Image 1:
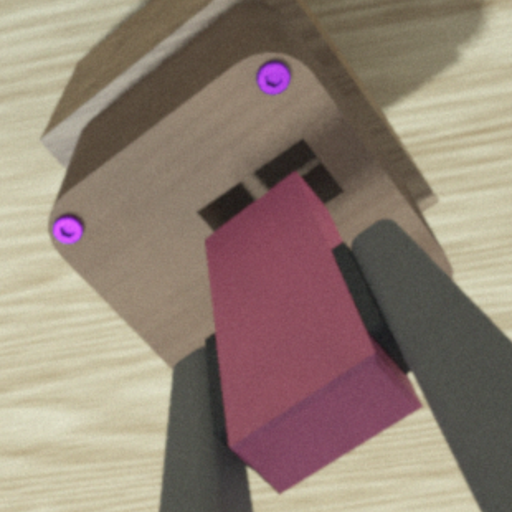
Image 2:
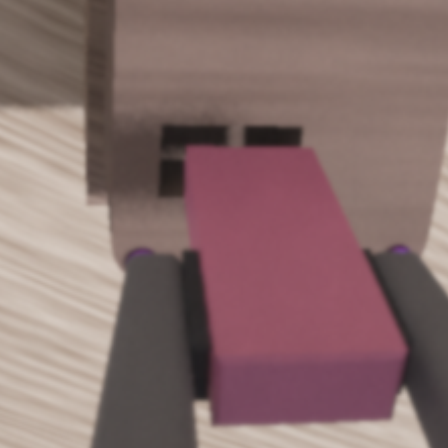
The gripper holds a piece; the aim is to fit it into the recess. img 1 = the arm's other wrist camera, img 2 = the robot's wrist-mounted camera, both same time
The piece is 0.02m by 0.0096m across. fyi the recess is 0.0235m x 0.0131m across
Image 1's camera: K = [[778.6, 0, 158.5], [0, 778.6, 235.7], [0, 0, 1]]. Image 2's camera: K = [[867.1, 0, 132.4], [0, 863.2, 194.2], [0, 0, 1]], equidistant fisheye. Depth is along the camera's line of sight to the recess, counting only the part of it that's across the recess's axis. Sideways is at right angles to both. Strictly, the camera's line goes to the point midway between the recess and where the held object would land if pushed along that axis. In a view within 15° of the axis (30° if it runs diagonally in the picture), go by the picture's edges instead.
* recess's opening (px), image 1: [269, 201]
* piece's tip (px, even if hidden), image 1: [265, 223]
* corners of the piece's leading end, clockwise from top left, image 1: [209, 238], [293, 174], [322, 208], [238, 269]
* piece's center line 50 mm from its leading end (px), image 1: [316, 399]
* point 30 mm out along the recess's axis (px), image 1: [286, 289]
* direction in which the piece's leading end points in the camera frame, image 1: [0.00, -0.43, 0.90]
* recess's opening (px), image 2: [230, 162]
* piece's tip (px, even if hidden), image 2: [247, 173]
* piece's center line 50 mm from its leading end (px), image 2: [300, 361]
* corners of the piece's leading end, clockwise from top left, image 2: [190, 148], [307, 149], [303, 196], [188, 196]
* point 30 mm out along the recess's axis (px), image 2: [266, 250]
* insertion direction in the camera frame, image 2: [-0.06, -0.43, 0.90]
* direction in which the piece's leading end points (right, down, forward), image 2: [0.00, -0.43, 0.90]
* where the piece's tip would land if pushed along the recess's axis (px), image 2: [241, 159]
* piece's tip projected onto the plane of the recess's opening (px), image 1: [262, 209]
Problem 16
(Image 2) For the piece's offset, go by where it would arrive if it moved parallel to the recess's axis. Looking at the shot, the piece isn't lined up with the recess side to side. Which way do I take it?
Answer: Left
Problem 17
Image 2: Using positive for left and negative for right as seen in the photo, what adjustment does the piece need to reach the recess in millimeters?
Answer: +1.9 mm
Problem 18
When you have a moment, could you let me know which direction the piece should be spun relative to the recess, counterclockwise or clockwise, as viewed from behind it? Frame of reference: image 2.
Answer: Clockwise
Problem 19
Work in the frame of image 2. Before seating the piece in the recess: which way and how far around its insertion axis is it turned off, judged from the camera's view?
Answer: counterclockwise 2°
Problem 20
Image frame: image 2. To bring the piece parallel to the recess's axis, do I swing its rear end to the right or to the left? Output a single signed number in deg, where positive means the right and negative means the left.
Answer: +3
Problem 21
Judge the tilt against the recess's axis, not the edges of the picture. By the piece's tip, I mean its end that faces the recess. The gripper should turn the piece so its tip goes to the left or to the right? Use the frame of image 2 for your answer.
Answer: So the tip goes to the left.
